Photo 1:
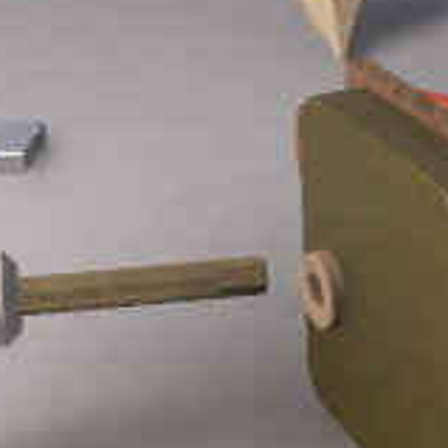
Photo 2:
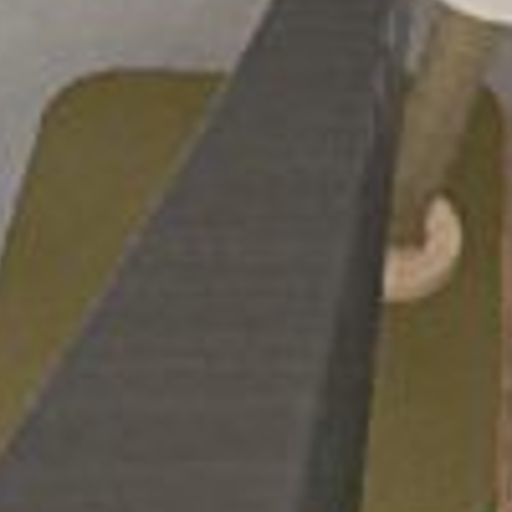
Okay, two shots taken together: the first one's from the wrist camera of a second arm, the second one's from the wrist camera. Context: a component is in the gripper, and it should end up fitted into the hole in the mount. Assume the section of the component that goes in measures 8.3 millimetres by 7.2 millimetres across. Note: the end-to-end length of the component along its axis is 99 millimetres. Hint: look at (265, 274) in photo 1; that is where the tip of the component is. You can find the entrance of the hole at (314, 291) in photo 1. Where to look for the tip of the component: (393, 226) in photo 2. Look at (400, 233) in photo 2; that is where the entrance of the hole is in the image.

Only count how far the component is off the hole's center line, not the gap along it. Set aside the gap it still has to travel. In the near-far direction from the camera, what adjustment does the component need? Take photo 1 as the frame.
Move it farther from the camera.
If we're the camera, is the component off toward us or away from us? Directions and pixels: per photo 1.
toward us
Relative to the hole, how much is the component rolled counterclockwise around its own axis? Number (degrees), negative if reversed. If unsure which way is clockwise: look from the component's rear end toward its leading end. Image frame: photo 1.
0
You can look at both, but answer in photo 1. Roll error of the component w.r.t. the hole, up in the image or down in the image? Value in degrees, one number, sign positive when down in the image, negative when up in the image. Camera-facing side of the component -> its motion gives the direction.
0
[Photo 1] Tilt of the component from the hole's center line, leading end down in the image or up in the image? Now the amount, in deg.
down, 7°
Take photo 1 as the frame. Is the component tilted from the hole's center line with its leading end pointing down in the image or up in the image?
down
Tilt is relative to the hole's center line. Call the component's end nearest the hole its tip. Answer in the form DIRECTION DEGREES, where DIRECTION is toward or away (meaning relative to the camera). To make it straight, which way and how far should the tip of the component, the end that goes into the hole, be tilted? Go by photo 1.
away 12
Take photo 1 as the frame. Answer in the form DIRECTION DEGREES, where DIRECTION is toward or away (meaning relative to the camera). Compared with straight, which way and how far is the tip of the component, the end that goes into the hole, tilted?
toward 12
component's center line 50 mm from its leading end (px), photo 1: (31, 295)
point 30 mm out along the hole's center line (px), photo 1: (184, 320)
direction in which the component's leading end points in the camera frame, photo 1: [0.99, -0.08, 0.07]
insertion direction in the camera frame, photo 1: [0.95, -0.16, 0.28]
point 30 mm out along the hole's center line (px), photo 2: (394, 100)
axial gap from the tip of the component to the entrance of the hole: 11.4 mm
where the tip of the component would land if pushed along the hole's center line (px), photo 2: (395, 273)
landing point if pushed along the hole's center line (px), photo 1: (314, 264)
